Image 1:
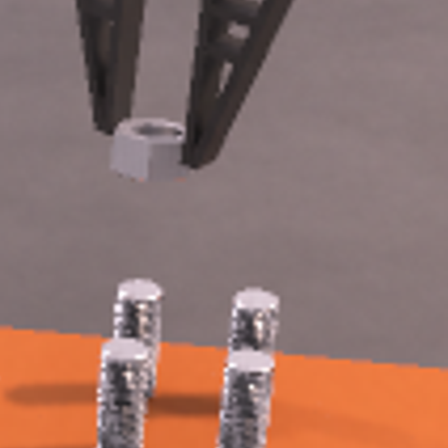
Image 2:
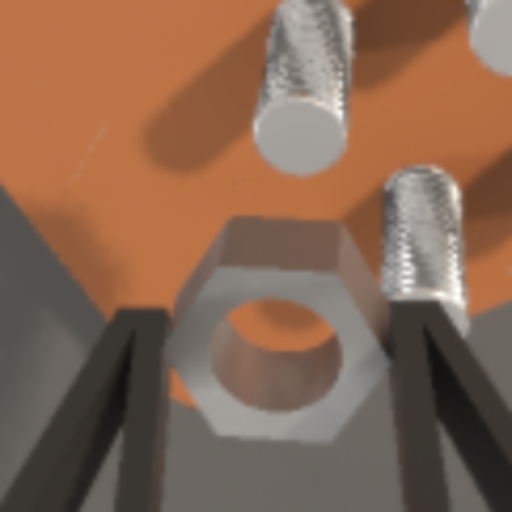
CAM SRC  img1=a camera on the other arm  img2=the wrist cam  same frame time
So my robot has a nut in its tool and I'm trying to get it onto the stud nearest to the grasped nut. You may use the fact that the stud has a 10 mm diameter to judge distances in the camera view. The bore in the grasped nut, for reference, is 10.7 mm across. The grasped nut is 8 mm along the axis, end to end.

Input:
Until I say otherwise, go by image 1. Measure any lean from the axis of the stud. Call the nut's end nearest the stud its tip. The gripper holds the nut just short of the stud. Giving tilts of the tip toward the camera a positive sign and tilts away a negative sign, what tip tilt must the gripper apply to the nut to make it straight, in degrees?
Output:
-5°

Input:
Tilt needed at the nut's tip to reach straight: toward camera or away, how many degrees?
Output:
Away, 5°

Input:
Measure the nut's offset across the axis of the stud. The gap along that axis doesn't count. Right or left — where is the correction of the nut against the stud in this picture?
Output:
Left

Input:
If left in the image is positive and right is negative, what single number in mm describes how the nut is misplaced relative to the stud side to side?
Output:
-0.8 mm

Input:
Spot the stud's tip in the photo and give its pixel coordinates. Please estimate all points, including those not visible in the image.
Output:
[139, 289]

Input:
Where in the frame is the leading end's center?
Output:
[151, 170]

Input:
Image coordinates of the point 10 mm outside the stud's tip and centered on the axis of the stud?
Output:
[142, 247]

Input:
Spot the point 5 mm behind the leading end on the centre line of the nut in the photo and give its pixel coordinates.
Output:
[153, 147]

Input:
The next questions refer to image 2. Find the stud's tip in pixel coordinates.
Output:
[299, 138]

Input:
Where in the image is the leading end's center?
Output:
[284, 299]

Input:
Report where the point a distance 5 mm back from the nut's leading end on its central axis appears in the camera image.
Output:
[279, 332]

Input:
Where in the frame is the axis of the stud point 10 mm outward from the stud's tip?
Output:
[292, 192]

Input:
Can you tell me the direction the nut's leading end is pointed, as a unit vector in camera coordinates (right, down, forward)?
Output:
[0.07, -0.36, 0.93]

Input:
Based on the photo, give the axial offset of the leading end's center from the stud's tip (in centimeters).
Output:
2.74

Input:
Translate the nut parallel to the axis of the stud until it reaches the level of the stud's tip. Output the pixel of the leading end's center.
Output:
[304, 132]

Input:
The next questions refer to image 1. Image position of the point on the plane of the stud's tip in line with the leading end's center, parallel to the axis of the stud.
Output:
[143, 288]
